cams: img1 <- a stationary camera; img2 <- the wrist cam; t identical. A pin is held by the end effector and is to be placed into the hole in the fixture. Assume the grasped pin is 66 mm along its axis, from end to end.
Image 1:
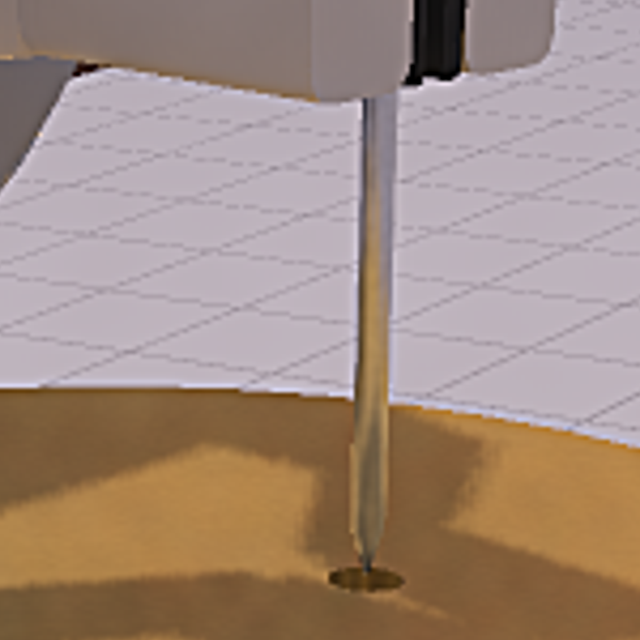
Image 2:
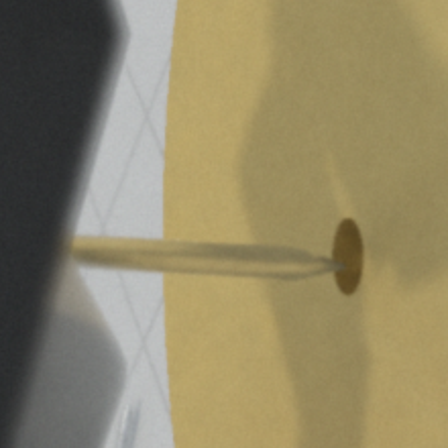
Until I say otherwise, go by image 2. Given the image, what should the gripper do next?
It's lined up and straight, so guide it straight in.
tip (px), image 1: (366, 574)
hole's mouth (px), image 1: (366, 579)
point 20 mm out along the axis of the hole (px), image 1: (375, 268)
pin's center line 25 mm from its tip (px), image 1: (377, 180)
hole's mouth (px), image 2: (347, 256)
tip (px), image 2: (344, 266)
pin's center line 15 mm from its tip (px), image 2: (110, 253)
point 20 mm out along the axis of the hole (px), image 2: (35, 239)
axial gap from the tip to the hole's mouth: 0.2 mm
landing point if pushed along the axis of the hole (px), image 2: (346, 266)
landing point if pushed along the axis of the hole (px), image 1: (366, 576)
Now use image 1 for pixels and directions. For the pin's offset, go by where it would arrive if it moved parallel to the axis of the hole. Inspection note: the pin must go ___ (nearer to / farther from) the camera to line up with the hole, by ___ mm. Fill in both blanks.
Nearer to, 0.7 mm
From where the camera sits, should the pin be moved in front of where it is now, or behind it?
in front
